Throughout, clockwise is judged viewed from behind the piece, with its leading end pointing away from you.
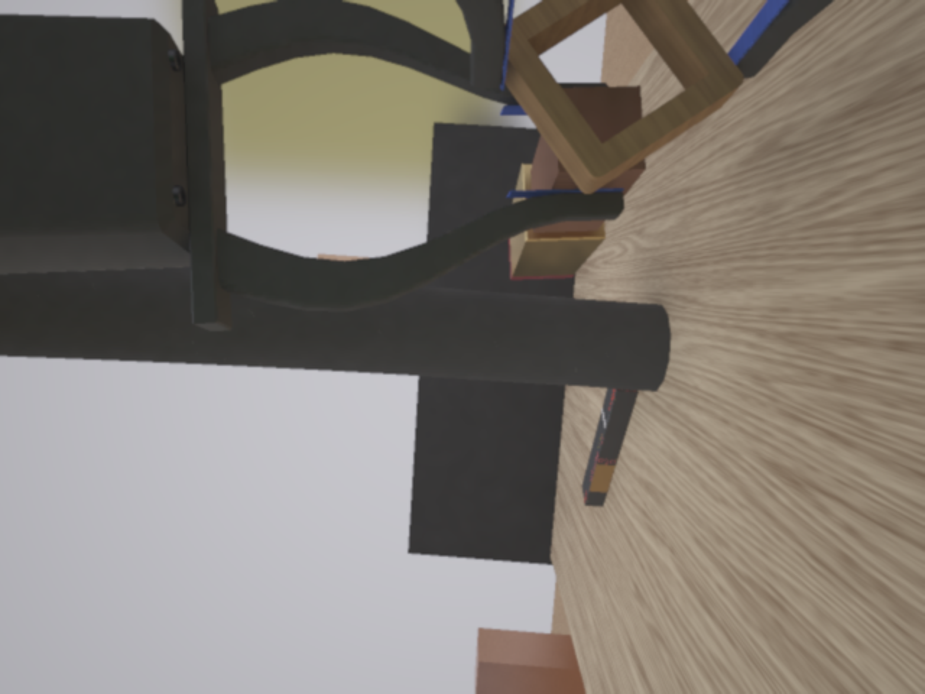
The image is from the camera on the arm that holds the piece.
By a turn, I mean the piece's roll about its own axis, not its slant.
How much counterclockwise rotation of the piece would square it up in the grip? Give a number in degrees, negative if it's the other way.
-32
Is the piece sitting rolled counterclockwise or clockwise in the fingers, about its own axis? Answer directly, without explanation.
Counterclockwise
